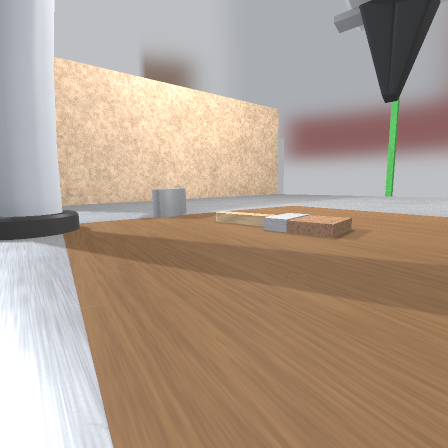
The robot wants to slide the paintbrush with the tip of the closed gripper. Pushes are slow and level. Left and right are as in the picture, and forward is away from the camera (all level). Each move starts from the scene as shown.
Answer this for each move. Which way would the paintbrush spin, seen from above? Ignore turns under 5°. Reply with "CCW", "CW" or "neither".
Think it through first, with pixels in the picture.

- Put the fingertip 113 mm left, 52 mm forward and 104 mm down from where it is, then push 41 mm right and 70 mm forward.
Center of mass: (283, 221)
Path: (242, 222) to (270, 214)
Looking along the push, its line passes 31 mm left of the center of mass.
Pushing on the left turns it clockwise.
Answer: CW

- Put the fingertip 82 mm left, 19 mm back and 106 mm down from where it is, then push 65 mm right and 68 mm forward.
Center of mass: (283, 221)
Path: (289, 238) to (336, 223)
Looking along the push, its line passes 50 mm right of the center of mass.
Pushing on the right turns it counterclockwise.
Answer: CCW

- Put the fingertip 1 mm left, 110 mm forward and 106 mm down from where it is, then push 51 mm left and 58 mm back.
Center of mass: (283, 221)
Path: (328, 216) to (300, 223)
Looking along the push, its line passes 22 mm left of the center of mass.
Pushing on the left turns it clockwise.
Answer: CW
